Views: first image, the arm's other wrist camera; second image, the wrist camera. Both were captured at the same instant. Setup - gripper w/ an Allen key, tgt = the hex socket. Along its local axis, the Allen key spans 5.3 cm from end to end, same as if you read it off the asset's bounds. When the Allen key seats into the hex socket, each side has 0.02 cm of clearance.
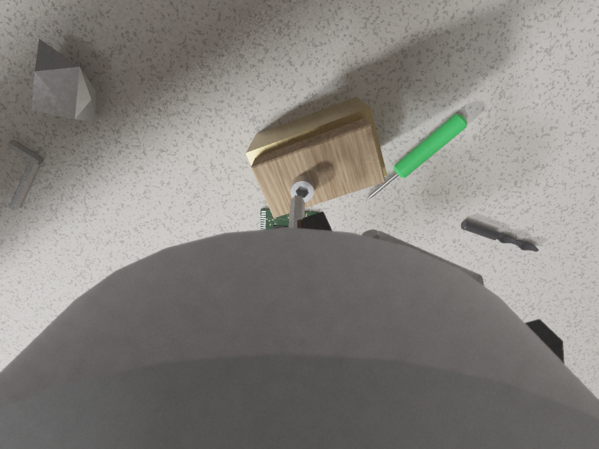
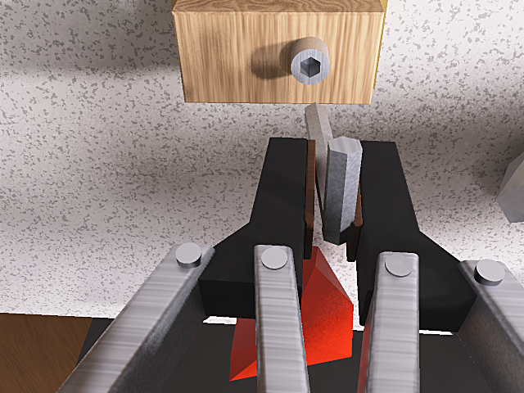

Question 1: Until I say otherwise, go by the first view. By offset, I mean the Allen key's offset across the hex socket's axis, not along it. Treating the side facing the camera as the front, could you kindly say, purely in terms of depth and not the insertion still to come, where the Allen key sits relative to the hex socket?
In front of it

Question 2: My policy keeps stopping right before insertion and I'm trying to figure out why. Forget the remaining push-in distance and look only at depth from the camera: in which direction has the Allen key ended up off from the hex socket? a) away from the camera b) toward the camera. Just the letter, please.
b

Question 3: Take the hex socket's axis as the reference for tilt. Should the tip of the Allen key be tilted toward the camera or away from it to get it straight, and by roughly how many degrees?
Away from the camera, 7°

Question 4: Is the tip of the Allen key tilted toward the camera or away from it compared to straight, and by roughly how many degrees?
Toward the camera, 7°

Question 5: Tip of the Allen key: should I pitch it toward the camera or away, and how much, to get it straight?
Away, 7°

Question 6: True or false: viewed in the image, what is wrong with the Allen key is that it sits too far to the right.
False
